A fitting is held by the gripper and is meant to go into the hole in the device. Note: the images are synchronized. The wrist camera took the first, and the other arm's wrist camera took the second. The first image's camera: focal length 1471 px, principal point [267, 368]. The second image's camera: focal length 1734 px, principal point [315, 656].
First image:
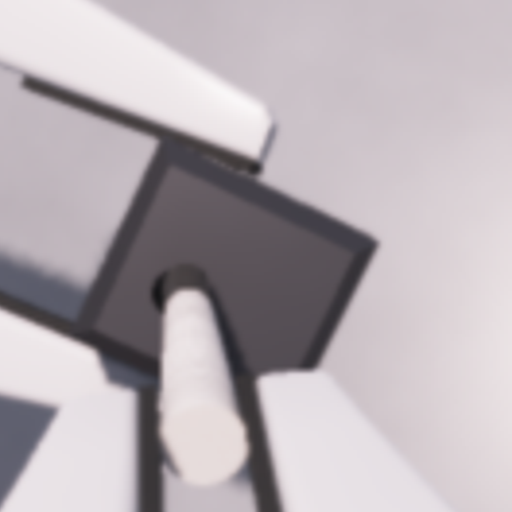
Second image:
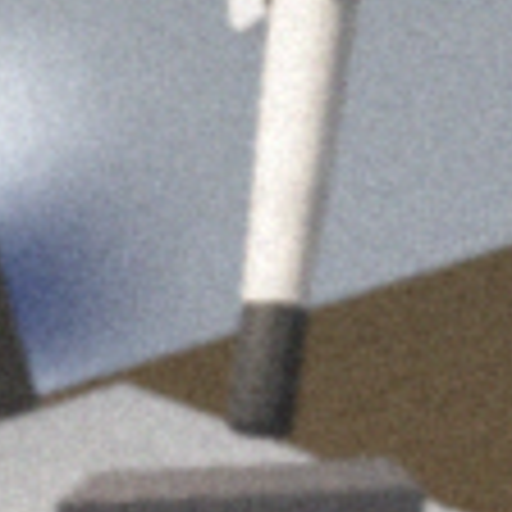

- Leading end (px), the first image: [186, 284]
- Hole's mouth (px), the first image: [176, 293]
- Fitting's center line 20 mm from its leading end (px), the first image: [192, 344]
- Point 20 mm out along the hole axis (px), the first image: [171, 315]
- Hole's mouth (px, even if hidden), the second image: [283, 472]
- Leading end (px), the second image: [259, 432]
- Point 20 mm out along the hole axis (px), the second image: [273, 212]
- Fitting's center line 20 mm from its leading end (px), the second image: [292, 186]
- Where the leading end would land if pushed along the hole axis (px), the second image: [261, 473]
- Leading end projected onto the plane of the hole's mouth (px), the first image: [186, 281]

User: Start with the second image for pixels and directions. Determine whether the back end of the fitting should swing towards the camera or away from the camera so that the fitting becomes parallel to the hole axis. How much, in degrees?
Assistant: 7° towards

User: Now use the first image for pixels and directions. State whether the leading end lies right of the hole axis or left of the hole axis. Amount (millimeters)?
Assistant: 1 mm right

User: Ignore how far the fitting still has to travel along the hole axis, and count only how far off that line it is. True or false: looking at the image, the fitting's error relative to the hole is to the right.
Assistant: True
